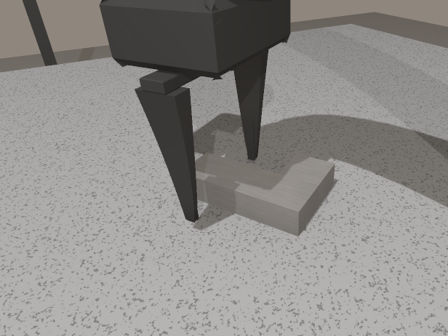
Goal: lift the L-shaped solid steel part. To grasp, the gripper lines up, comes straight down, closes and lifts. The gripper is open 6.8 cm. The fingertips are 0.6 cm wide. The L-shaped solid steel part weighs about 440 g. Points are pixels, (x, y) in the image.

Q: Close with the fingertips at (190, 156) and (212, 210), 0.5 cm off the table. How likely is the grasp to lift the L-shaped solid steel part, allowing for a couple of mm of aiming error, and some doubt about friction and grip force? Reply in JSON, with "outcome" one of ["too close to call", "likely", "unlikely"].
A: {"outcome": "unlikely"}
